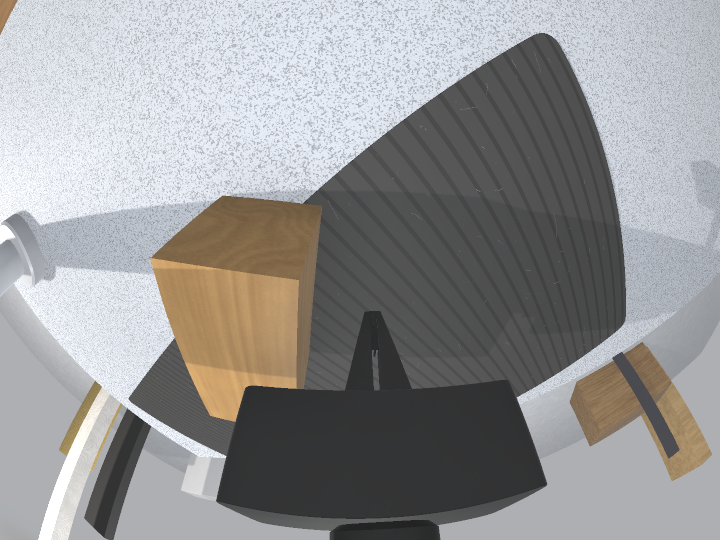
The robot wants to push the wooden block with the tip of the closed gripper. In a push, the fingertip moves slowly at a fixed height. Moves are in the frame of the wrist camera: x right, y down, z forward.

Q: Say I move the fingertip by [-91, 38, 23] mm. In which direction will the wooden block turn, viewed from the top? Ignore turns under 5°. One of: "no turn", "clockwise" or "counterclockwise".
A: clockwise
